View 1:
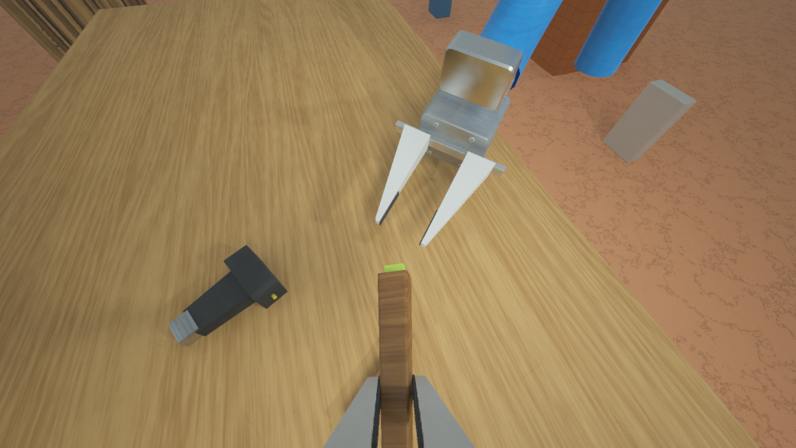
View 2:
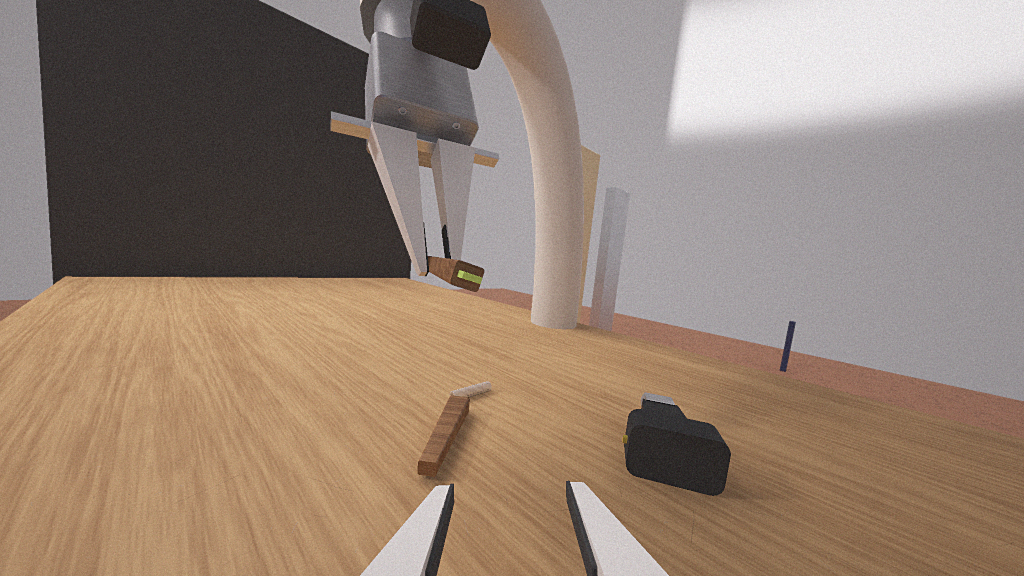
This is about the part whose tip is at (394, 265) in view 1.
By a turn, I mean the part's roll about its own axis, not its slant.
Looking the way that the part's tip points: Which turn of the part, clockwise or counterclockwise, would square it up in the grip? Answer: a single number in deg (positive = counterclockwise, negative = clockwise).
-14
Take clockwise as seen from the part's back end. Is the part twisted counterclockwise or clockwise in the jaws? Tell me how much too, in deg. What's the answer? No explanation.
counterclockwise, 14°
